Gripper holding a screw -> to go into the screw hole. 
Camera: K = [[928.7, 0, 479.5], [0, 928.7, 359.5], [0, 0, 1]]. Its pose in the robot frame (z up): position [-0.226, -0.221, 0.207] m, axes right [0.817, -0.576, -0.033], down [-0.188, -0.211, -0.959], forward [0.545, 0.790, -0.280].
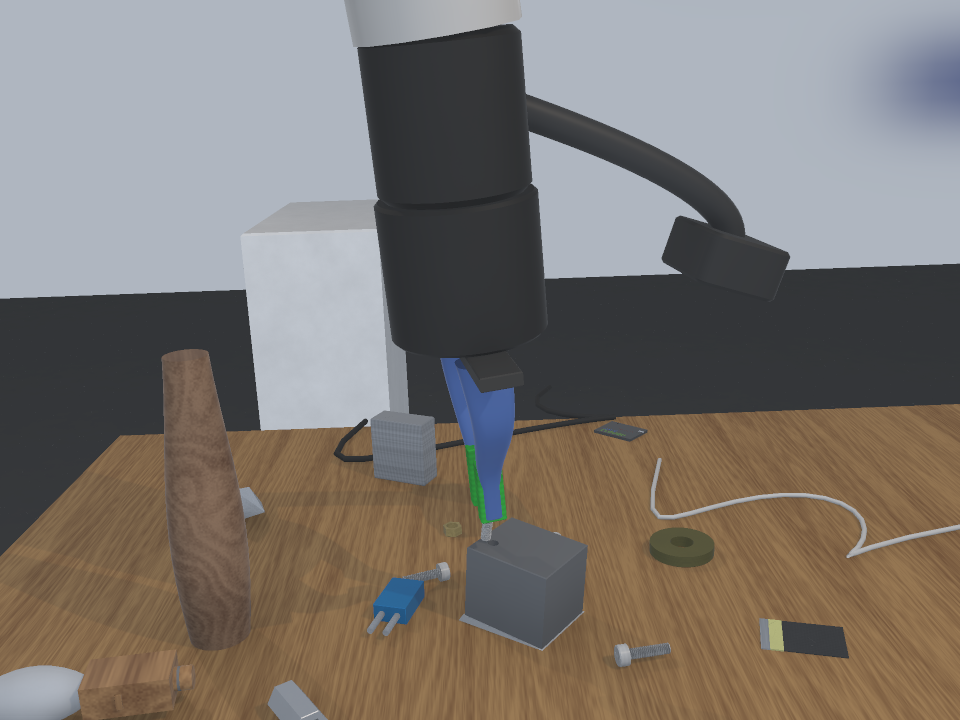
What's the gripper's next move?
Tilt the screw's back end 3° left and 12° away from the camera, pivoting on its tip. Move the screw 3.7 mm right and 1.6 mm towards the camera. Then push it straight in.
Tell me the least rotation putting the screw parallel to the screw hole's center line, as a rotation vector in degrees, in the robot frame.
[-11, 4, 1]
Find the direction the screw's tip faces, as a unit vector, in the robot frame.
[0.05, 0.27, -0.96]
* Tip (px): (485, 538)
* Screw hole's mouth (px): (493, 542)
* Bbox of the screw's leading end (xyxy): [480, 534, 490, 541]
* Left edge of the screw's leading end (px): (480, 537)
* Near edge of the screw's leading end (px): (485, 541)
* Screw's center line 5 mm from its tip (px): (486, 530)
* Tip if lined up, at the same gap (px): (493, 540)
